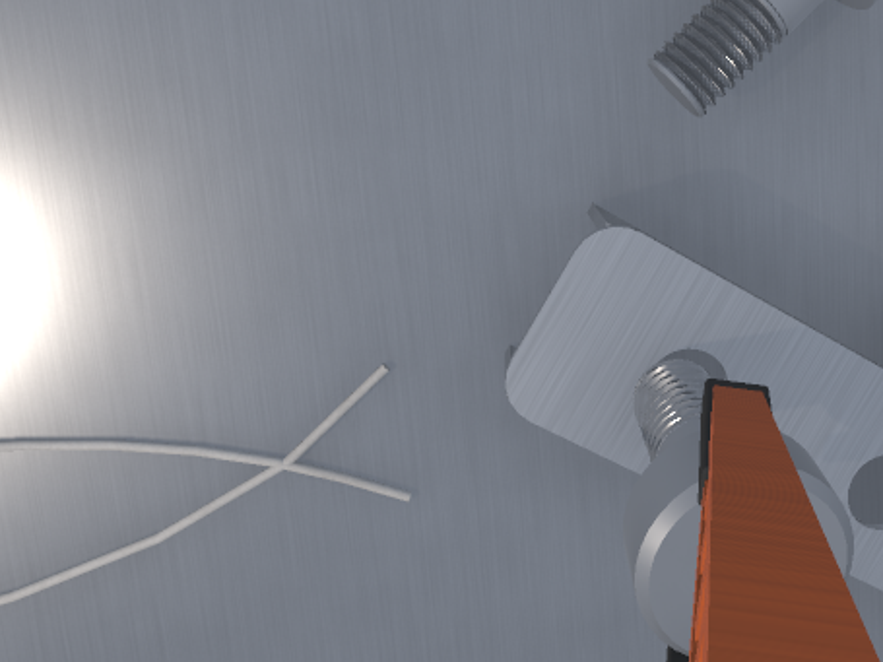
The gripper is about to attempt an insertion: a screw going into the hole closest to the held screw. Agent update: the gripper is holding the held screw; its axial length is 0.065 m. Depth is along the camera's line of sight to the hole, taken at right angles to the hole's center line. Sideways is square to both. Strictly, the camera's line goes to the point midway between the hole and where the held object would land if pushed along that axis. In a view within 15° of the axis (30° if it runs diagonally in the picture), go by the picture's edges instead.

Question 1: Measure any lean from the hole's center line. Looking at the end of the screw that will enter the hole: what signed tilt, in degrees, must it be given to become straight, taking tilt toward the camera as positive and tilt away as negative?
-6°

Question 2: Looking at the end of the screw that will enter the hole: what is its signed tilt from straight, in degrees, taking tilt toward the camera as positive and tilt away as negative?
6°

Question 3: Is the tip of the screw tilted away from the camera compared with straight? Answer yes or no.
no

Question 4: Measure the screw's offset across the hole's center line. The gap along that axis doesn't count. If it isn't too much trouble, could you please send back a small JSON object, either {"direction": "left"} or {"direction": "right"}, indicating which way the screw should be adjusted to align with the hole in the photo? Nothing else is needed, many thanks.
{"direction": "right"}

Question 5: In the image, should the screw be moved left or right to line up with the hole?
Right

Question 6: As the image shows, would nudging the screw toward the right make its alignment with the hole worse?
No

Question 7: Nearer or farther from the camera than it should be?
nearer

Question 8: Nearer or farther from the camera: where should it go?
farther
